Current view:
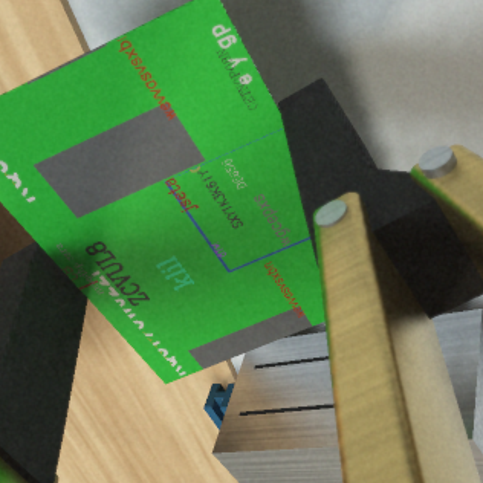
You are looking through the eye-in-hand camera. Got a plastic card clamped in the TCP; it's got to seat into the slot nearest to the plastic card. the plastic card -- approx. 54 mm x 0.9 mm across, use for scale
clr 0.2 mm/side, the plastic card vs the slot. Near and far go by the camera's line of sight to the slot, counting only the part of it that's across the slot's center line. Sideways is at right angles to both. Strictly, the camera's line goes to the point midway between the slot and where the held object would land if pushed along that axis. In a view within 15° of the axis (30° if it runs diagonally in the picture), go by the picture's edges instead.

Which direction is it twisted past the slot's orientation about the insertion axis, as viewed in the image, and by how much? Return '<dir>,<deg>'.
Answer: counterclockwise,23

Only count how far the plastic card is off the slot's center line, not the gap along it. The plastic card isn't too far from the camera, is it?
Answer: No, it isn't.

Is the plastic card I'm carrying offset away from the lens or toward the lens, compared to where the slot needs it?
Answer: It's offset toward the lens.

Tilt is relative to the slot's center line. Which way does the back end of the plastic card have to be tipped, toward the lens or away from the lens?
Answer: Away from the lens

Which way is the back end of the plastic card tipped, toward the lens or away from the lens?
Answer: Toward the lens

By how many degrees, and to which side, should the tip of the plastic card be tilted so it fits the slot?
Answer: 2° to the right

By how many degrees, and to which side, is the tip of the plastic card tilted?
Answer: 2° to the left
